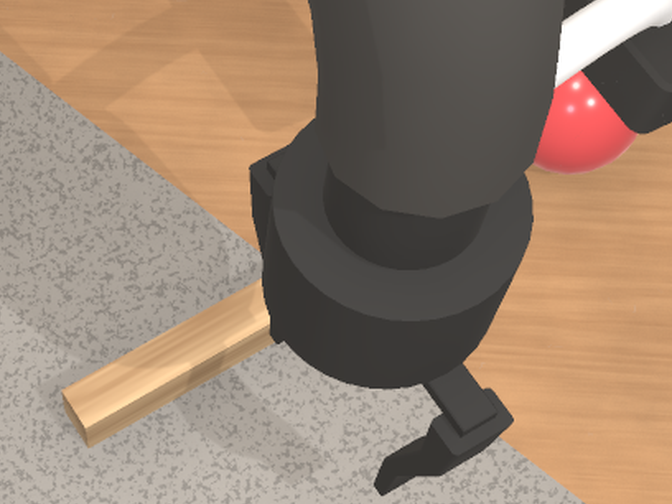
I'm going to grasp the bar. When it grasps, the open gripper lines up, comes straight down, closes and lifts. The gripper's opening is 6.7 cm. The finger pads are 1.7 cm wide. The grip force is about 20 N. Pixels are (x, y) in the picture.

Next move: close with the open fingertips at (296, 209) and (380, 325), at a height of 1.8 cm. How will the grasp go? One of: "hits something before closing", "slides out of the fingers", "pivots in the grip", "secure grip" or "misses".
secure grip
